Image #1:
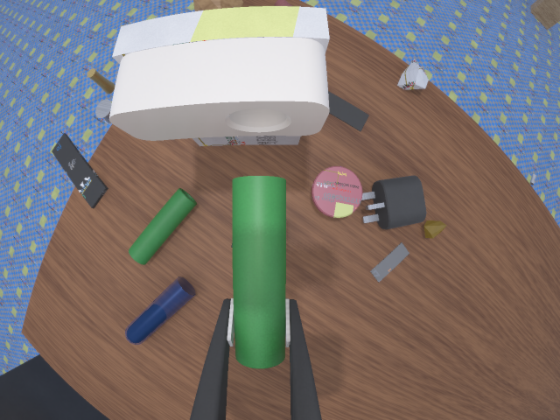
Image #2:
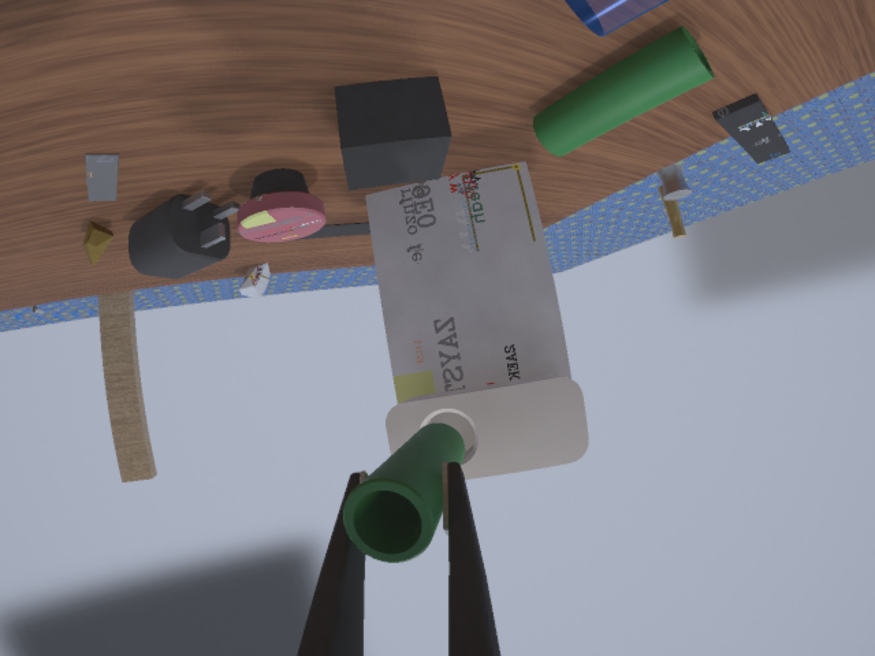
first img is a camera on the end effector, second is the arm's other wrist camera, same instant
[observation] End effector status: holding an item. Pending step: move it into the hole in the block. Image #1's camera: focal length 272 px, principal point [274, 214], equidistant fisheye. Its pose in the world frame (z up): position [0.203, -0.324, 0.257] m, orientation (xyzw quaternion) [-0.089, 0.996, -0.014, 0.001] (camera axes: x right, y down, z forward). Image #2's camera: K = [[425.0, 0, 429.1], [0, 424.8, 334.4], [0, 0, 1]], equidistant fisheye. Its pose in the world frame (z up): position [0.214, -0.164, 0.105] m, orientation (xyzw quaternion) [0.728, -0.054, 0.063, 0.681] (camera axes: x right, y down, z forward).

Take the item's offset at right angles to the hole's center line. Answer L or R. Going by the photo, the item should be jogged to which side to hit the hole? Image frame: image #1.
L
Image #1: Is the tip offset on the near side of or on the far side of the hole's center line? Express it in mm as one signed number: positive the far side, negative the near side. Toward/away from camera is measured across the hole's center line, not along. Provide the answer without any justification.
1
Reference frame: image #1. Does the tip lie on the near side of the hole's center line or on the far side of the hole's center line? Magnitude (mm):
Far side, 1 mm
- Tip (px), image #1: [259, 180]
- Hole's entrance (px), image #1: [258, 121]
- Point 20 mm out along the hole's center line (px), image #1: [257, 165]
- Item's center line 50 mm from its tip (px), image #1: [259, 295]
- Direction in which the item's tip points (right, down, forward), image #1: [0.00, -1.00, 0.03]
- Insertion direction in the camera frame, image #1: [0.00, -1.00, 0.03]
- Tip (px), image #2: [438, 449]
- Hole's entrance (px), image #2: [448, 438]
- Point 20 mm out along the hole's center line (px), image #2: [442, 447]
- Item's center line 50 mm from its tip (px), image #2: [413, 485]
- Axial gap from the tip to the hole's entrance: 26 mm
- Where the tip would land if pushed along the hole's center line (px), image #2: [446, 436]
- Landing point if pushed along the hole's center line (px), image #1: [259, 122]
